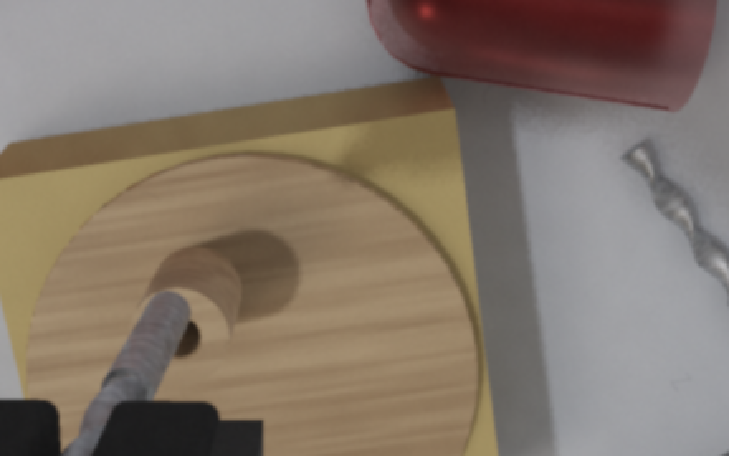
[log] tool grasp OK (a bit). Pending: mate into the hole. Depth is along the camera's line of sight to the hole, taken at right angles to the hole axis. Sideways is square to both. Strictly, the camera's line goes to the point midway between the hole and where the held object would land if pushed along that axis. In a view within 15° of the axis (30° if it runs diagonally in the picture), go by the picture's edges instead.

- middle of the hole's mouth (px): x=179, y=337
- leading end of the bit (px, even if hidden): x=169, y=311
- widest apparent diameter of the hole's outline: 43 px
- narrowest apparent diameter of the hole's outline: 40 px
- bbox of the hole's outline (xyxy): [158, 316, 200, 357]
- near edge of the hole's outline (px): x=186, y=318
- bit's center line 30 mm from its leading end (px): x=129, y=387
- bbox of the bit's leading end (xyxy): [152, 294, 187, 327]
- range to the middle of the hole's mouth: 21.8 cm
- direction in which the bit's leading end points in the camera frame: [0.02, -0.34, 0.94]
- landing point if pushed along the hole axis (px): x=195, y=250
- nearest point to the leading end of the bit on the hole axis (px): x=150, y=411

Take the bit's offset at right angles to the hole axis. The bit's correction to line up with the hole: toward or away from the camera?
Away

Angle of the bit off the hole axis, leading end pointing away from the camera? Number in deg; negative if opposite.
-1

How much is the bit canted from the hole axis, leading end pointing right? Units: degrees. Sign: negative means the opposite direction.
1
